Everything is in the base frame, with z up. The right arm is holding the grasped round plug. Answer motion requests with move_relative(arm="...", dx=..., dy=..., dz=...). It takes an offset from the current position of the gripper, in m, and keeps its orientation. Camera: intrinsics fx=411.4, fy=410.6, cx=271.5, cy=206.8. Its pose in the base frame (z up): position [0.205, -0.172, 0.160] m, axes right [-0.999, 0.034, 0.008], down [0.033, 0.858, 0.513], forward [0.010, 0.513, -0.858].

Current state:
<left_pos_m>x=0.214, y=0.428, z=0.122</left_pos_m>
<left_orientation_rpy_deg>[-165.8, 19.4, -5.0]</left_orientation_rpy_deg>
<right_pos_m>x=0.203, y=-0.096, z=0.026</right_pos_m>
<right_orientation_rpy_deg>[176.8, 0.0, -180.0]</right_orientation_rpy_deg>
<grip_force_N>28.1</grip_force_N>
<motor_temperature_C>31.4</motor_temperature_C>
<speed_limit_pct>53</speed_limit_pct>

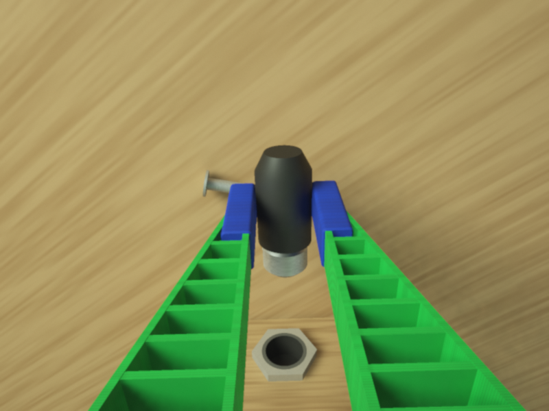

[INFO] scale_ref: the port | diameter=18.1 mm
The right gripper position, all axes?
x=0.203, y=-0.096, z=0.026
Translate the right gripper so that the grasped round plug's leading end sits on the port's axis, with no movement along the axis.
move_relative(arm="right", dx=0.001, dy=0.000, dz=-0.004)
